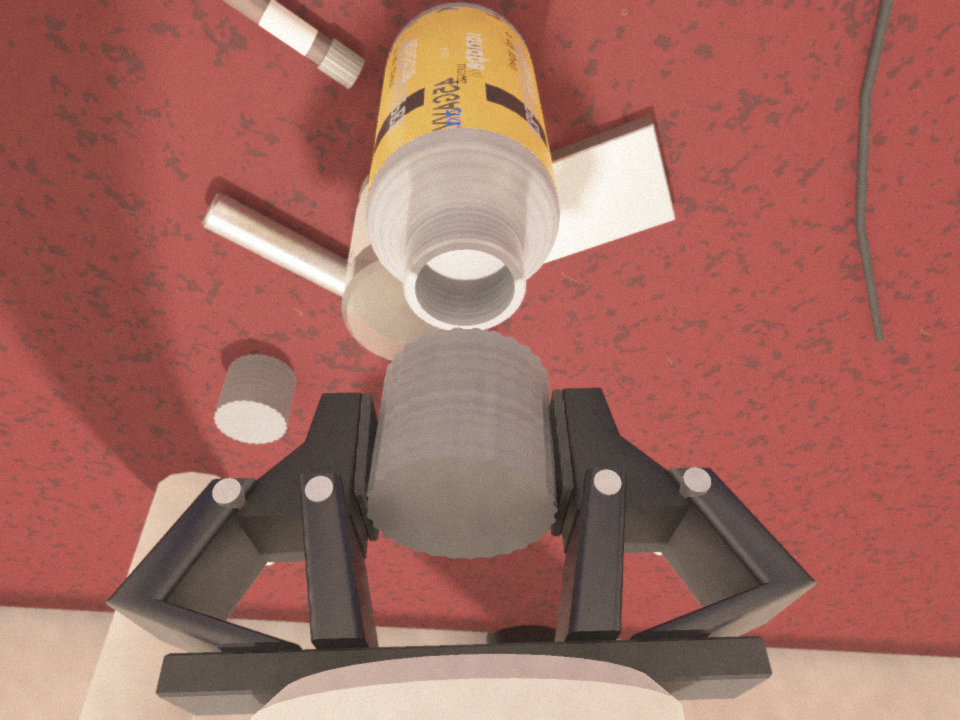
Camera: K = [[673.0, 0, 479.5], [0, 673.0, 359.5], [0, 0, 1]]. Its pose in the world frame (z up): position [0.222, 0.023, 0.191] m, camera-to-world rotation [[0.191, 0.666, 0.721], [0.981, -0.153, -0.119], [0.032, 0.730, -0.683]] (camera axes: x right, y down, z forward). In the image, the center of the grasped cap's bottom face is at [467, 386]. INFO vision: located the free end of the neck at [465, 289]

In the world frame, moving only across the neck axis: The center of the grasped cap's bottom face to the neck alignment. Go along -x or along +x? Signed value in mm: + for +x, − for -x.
0
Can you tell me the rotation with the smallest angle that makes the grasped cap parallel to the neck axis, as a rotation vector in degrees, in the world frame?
[-3, 1, 0]
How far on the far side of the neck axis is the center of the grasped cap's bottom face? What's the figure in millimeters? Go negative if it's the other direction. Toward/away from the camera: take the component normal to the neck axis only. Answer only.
0
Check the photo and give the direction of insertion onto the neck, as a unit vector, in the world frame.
[0.00, 0.00, -1.00]
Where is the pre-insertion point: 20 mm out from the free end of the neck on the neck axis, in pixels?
[466, 350]
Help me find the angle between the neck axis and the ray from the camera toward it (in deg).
41
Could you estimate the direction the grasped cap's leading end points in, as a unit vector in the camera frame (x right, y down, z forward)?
[0.02, -0.72, 0.69]
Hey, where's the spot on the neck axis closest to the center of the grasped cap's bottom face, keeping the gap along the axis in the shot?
[467, 386]
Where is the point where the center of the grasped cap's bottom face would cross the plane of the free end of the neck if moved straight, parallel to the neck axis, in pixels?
[464, 290]
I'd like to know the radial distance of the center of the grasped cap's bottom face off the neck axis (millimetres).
0
